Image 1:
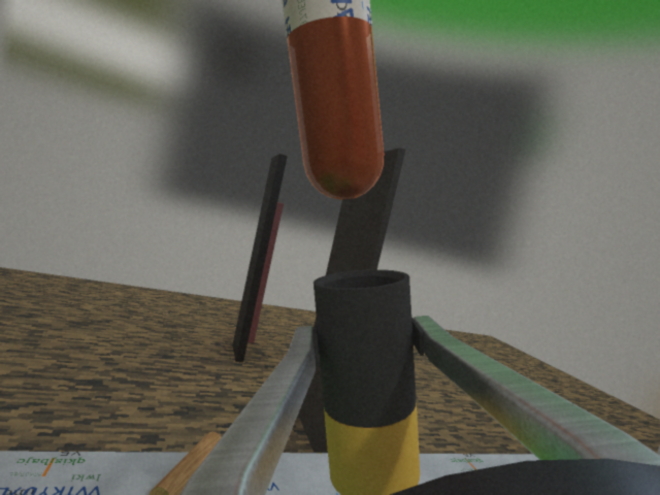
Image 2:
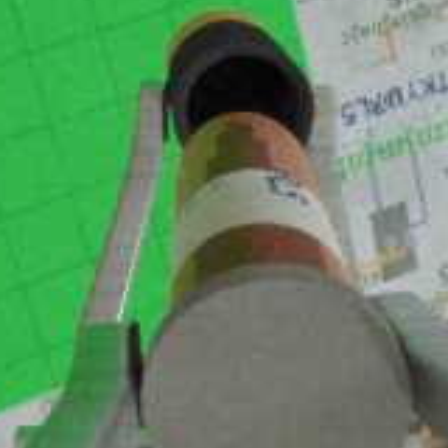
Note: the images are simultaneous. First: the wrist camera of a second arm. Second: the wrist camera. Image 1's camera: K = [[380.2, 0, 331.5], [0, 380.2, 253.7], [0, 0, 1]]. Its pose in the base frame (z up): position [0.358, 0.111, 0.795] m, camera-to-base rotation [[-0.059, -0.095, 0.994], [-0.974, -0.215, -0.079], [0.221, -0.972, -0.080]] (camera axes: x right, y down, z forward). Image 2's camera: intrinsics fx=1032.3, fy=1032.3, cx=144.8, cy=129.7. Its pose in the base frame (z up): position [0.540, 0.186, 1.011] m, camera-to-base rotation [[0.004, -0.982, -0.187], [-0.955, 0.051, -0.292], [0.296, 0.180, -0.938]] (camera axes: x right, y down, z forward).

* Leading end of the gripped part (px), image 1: [347, 198]
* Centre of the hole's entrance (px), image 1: [360, 278]
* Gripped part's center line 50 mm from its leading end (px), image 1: [330, 44]
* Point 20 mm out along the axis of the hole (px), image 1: [357, 224]
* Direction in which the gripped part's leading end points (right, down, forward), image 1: [0.12, 0.98, 0.17]
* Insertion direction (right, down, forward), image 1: [0.08, 0.99, 0.13]
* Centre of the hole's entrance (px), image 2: [243, 112]
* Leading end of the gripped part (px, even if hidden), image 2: [240, 159]
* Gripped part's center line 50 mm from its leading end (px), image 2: [251, 240]
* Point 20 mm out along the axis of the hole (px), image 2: [251, 129]
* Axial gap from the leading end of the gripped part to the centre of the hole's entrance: 29.4 mm
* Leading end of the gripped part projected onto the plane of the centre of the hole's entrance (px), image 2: [229, 130]
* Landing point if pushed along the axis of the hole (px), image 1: [353, 281]
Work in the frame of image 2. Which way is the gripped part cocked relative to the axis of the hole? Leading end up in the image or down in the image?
Up
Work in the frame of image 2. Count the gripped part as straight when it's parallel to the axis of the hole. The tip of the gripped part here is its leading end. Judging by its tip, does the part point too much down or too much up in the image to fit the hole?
up
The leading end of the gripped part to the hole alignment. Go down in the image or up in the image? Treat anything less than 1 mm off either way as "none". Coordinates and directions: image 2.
Up
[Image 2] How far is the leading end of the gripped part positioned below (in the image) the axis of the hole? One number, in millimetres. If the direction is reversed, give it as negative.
4.8
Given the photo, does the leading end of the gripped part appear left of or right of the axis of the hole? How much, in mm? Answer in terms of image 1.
Left, 2.6 mm
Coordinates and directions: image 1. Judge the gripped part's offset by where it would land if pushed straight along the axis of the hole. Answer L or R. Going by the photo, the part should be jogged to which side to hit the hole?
R
